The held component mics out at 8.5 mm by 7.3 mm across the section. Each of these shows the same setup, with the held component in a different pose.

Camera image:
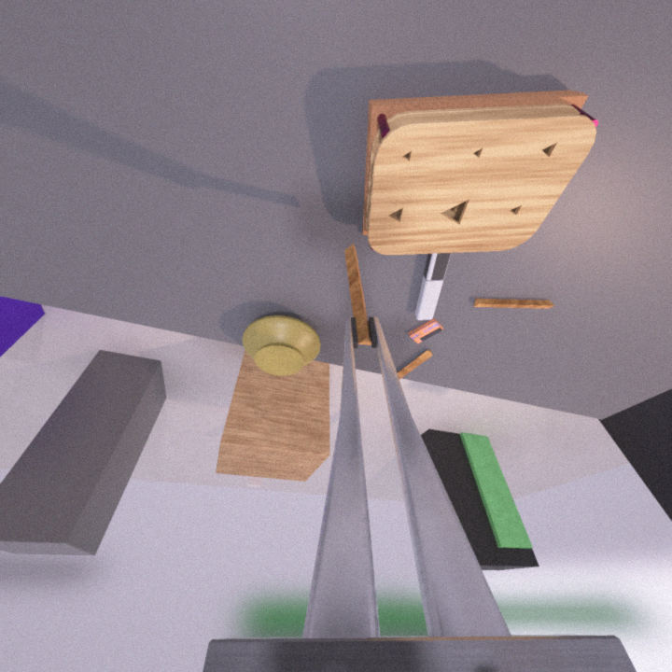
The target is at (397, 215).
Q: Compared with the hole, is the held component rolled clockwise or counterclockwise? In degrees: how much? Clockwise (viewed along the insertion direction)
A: counterclockwise, 16°
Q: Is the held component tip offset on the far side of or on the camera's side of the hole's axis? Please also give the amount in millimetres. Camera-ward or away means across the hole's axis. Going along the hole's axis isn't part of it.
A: far side, 11.2 mm
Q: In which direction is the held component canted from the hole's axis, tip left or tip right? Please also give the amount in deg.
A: left, 3°

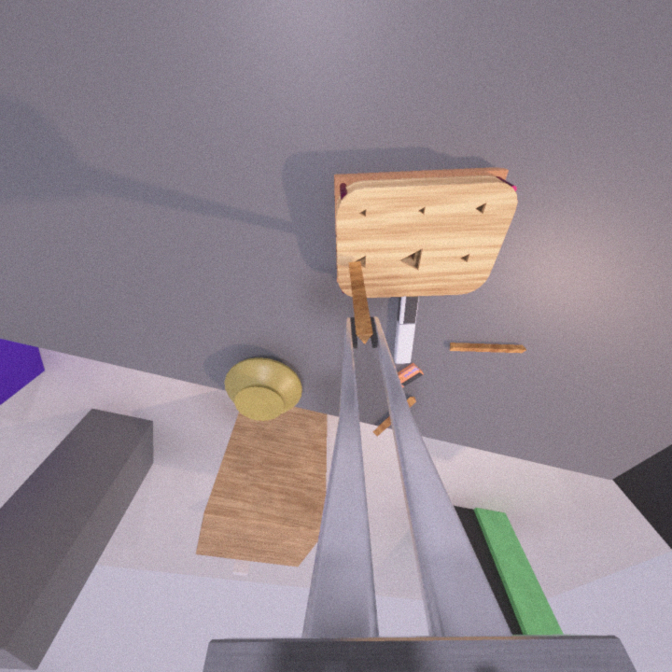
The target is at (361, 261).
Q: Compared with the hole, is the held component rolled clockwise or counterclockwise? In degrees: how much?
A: clockwise, 27°
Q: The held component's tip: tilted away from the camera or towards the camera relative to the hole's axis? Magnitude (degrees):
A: 0°
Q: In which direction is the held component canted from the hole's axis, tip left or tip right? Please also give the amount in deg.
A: 0°

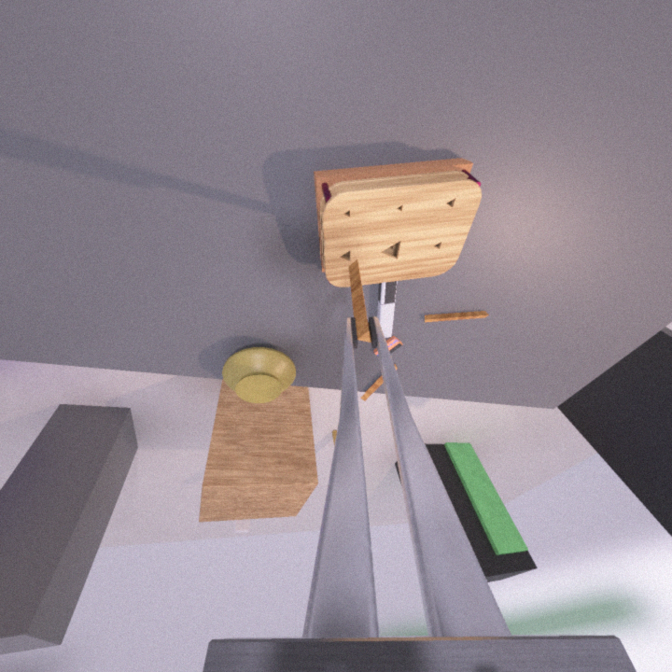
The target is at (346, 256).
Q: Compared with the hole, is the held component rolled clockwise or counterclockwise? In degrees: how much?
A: counterclockwise, 11°
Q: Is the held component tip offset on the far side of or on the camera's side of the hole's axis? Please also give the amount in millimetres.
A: camera's side, 6.9 mm
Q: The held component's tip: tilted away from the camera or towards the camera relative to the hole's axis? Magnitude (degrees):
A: away, 10°
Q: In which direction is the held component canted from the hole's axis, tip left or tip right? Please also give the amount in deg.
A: right, 5°

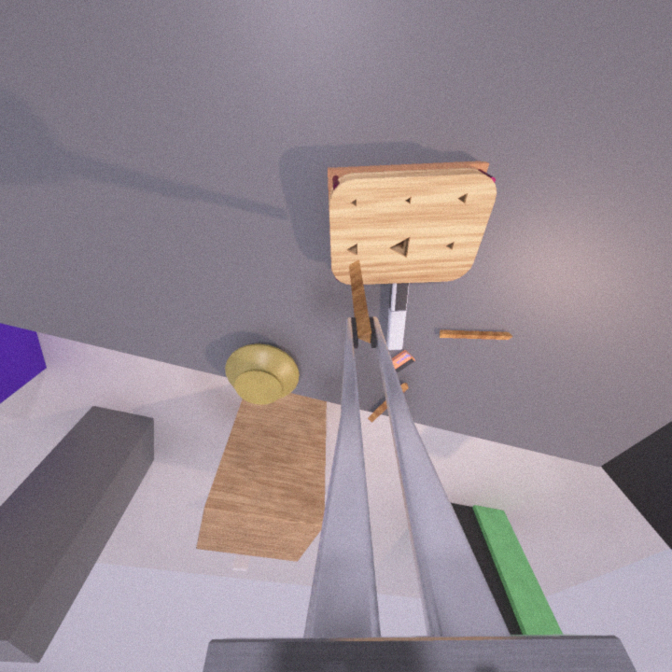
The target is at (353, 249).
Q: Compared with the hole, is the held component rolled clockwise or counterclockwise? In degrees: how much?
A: 0°
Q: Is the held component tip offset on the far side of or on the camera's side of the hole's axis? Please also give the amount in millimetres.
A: 0.0 mm
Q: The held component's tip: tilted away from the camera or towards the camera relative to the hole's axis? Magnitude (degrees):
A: 0°
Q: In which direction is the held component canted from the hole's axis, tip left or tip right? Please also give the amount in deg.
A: 0°

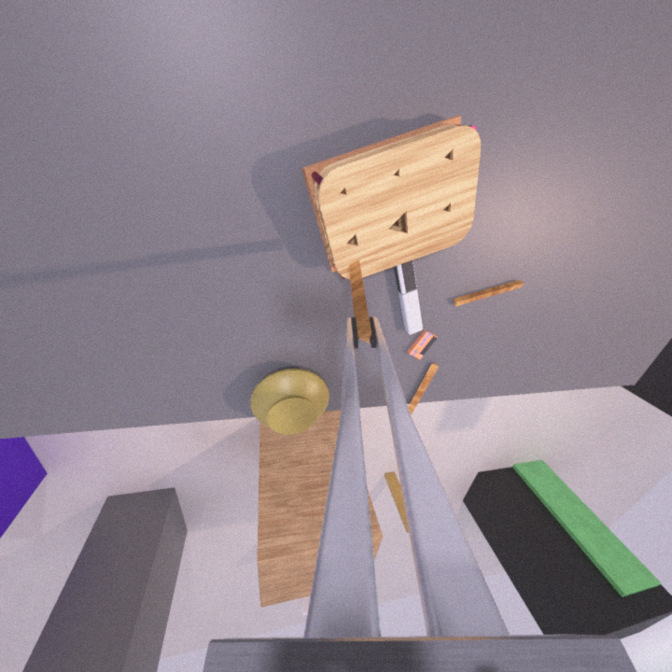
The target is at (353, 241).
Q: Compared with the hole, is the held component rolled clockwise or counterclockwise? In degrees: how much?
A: clockwise, 13°
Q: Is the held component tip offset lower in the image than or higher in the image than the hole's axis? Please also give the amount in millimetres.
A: lower, 10.9 mm
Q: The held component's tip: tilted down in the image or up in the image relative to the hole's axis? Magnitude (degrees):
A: up, 4°
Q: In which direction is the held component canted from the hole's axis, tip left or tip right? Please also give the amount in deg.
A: right, 14°

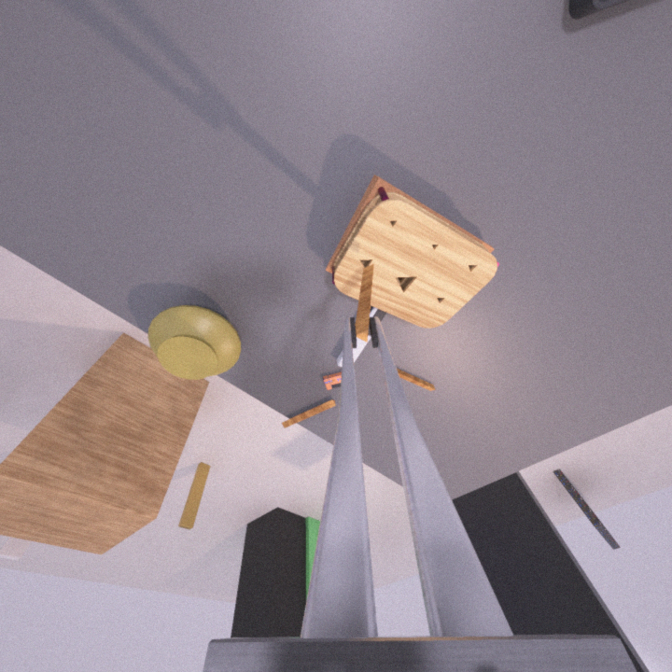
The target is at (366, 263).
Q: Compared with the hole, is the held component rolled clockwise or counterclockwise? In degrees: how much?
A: counterclockwise, 30°
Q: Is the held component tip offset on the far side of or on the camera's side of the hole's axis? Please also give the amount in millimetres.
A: camera's side, 2.5 mm
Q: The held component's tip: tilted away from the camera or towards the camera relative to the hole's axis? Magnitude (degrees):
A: away, 5°
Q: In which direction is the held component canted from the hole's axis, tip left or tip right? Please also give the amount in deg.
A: right, 8°

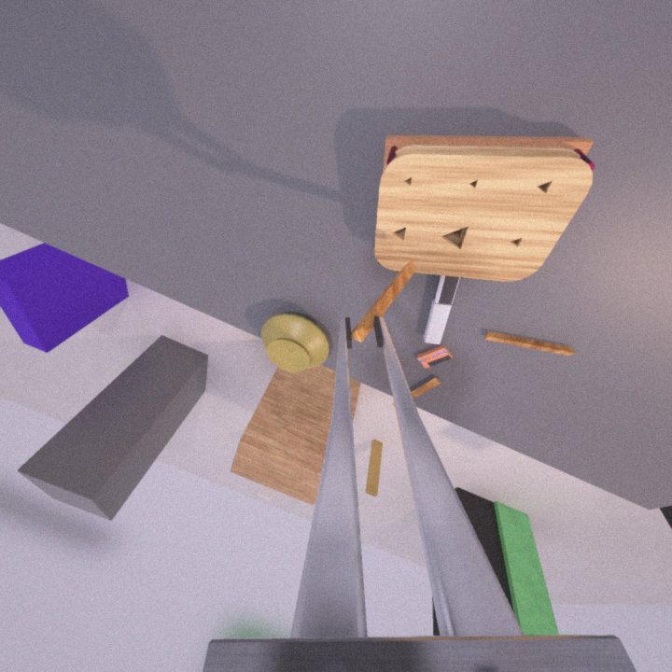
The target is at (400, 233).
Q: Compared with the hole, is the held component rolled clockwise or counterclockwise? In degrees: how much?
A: counterclockwise, 27°
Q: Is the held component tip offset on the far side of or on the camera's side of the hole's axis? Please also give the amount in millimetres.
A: far side, 9.7 mm
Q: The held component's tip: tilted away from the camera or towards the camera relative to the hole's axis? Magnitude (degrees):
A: away, 3°
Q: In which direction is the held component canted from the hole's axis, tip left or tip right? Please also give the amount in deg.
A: right, 20°

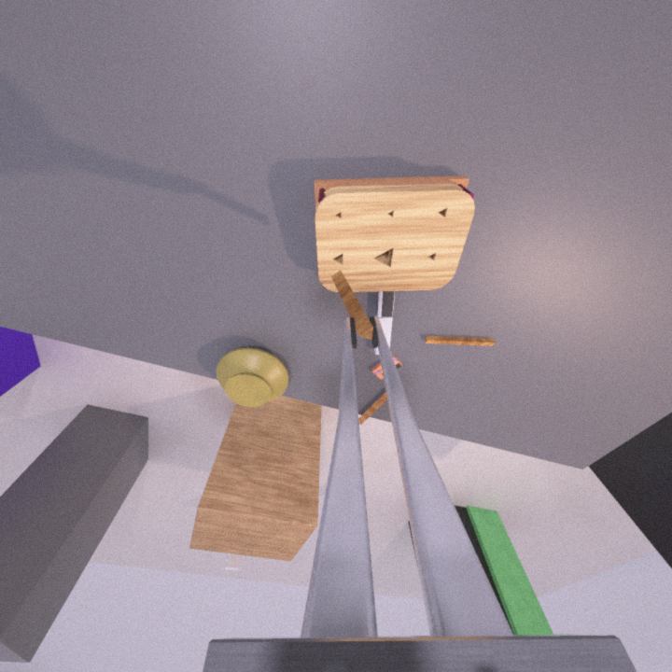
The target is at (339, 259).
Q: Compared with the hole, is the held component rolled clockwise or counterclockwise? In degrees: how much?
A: counterclockwise, 1°
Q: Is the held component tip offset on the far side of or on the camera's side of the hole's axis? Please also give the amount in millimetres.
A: camera's side, 1.4 mm
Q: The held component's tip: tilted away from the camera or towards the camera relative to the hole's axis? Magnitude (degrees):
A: away, 7°
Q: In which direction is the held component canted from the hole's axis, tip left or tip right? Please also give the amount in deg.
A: left, 11°
